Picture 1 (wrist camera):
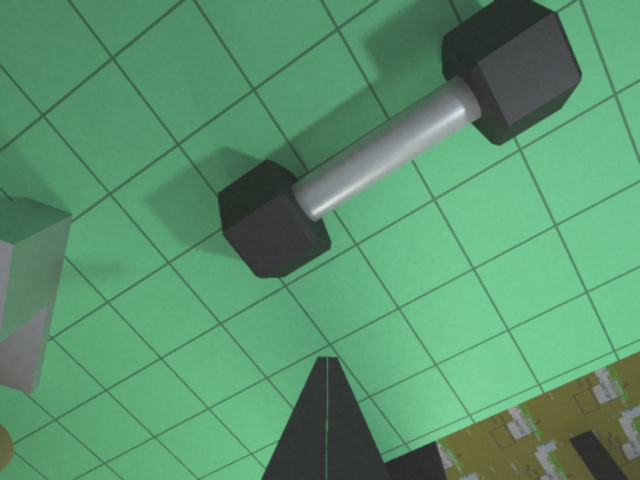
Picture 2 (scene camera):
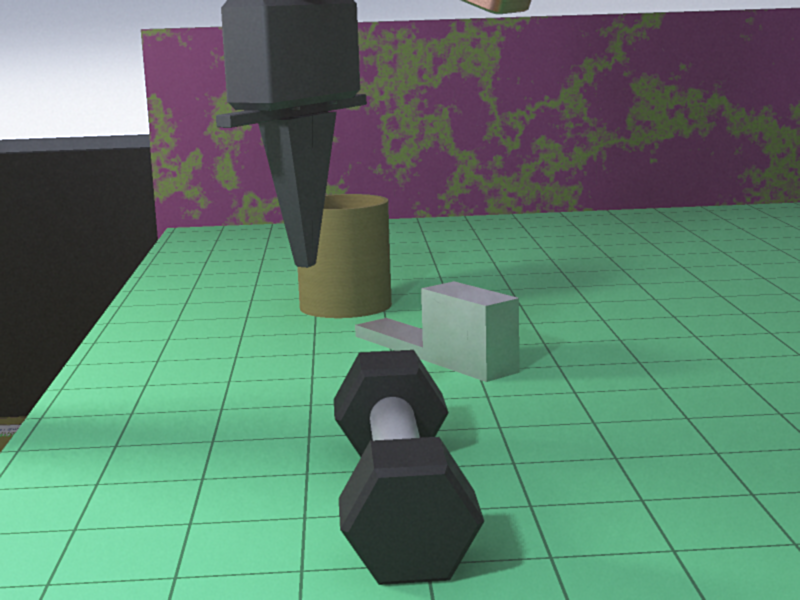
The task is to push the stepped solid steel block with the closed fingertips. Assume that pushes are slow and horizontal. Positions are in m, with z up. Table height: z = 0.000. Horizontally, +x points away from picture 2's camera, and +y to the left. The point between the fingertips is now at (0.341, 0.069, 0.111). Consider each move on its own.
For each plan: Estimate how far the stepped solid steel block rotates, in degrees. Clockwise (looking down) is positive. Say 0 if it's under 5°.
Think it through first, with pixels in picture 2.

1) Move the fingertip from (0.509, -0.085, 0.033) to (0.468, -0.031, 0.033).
Center of mass: (457, 331)
Path: (553, 317) to (478, 336)
Looking along the push, its line passes 0.046 m left of the center of mass.
Pushing on the left turns it clockwise.
Answer: 31

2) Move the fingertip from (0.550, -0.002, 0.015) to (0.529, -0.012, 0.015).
Center of mass: (457, 331)
Path: (432, 329) to (446, 337)
Looking along the push, its line passes 0.001 m right of the center of mass.
That leaves almost no lever to turn it.
Answer: 0
